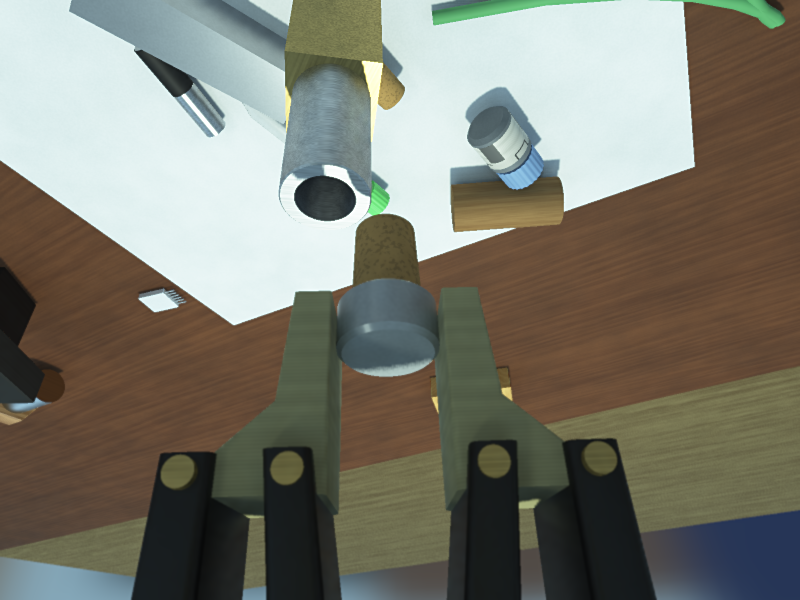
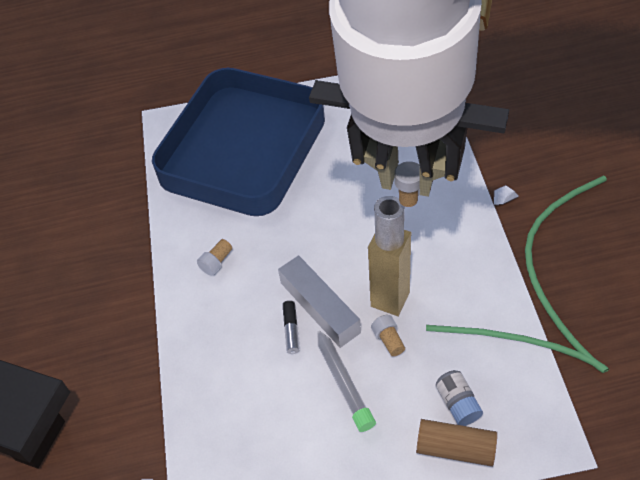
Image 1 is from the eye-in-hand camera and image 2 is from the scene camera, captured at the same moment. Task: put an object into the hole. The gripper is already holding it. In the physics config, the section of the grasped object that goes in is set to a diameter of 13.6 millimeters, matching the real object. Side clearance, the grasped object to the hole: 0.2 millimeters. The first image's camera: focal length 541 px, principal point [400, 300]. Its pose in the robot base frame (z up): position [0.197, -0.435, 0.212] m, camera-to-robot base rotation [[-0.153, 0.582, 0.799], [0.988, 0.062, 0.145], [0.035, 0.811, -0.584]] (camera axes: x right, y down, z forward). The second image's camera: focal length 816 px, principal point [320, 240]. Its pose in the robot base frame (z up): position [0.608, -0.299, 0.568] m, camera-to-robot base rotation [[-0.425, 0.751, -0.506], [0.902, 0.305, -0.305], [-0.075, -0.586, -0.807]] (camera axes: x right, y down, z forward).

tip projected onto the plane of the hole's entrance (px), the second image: [408, 210]
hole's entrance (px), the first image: [325, 199]
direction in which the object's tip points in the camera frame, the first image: [-0.03, -0.81, 0.58]
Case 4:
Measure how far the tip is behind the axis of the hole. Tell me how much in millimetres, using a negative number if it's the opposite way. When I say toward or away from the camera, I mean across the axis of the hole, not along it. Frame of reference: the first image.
-1.5
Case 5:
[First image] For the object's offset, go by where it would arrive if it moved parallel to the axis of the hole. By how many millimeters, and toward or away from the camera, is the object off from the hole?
1.5 mm toward the camera.
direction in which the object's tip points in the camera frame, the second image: [0.07, 0.59, 0.81]
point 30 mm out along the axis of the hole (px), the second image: [388, 179]
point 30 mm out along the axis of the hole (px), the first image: [318, 308]
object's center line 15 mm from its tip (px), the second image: [408, 185]
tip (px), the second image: [408, 199]
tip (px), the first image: [385, 234]
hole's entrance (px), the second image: [389, 207]
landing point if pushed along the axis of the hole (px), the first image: [384, 196]
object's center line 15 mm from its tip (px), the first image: [386, 290]
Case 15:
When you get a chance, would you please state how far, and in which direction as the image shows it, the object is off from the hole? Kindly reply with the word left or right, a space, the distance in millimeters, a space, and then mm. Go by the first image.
right 13.3 mm
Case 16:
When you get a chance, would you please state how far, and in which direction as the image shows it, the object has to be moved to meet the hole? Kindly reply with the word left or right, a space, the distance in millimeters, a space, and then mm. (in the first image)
left 13.3 mm
